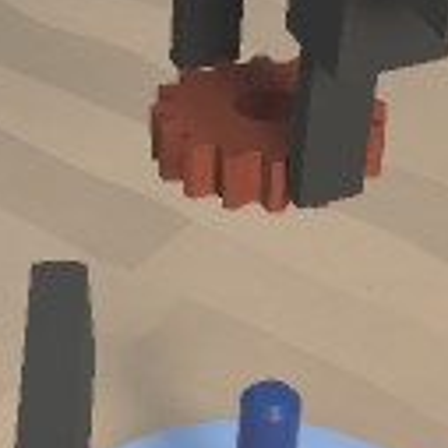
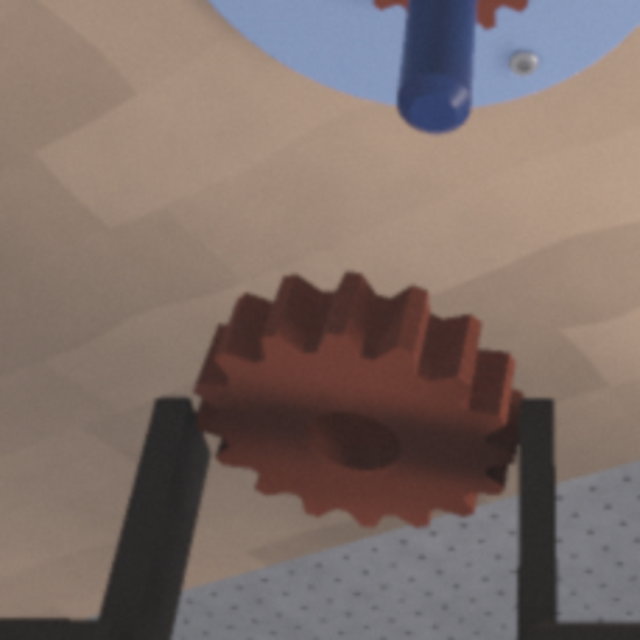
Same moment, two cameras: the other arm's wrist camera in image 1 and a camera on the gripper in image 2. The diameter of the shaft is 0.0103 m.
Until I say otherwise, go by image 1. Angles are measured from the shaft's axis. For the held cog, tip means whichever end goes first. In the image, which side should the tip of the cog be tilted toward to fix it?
Left

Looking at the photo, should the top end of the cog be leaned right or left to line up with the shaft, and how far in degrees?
Right, 3°

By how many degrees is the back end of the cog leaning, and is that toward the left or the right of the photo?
3°, toward the left.

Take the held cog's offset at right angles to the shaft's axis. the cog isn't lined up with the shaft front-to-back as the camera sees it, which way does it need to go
forward, toward the camera

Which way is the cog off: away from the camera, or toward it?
away

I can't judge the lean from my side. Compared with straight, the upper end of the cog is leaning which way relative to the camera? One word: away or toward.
away

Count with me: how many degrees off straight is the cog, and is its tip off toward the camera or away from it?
5 degrees, toward the camera.

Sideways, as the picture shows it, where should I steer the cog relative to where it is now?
Further right
